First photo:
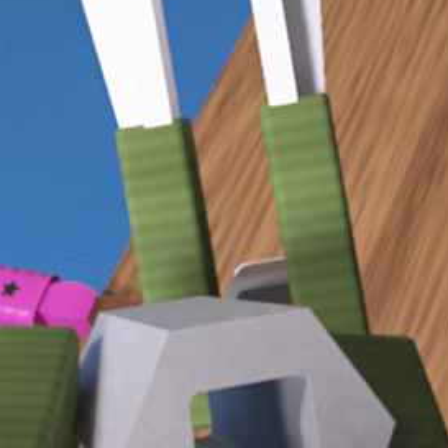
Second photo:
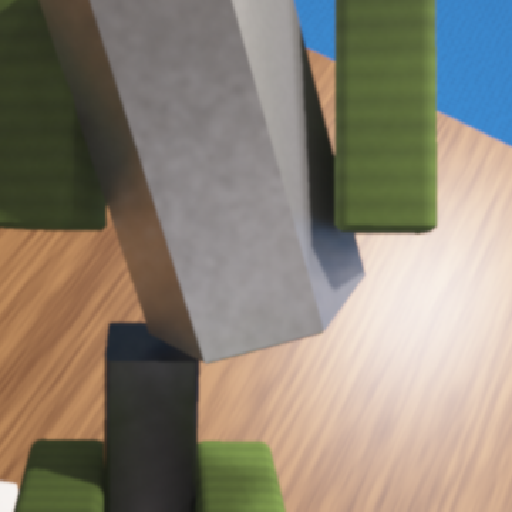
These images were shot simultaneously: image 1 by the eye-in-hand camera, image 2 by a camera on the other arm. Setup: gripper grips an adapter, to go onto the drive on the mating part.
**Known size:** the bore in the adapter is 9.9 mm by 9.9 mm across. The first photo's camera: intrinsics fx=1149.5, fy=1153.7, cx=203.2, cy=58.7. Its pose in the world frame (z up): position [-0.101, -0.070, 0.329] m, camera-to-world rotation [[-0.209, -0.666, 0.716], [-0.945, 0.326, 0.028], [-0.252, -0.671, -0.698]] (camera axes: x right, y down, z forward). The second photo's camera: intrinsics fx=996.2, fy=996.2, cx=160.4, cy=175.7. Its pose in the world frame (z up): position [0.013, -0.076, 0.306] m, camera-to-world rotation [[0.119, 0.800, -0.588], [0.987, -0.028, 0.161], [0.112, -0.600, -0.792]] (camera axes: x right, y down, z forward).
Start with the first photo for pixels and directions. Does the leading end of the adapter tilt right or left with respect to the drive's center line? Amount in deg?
left, 17°
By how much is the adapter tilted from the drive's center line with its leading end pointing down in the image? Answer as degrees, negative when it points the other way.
3
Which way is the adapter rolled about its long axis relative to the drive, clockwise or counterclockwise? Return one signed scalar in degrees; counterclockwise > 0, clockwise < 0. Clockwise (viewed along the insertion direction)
-1
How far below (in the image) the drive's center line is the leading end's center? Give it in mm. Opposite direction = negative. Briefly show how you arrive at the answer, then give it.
Leading end at (162, 396), drive at (261, 381)
Gap along the axis ≈ 4.2 mm
Pushed straight on, it lands at (166, 389)
Its miss has a component of 9.3 px down in the image
Scale that way ≈ 9.26 px/mm
Offset = 9.3 / 9.26 = 1.0 mm
Final answer: 1.0
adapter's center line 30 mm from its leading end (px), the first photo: (233, 435)
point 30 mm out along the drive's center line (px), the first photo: (254, 437)
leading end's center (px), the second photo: (257, 307)
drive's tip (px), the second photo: (152, 341)
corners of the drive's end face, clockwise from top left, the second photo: (108, 322), (196, 323), (200, 362), (103, 360)
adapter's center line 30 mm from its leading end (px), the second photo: (172, 22)
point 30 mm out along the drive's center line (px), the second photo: (156, 50)
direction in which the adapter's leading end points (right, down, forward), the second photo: [0.29, 0.92, 0.26]
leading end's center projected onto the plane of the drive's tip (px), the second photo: (255, 345)
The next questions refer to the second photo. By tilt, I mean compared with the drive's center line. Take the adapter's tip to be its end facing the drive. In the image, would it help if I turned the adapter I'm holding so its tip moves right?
No
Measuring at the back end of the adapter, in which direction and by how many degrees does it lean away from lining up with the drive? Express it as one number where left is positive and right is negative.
+18°
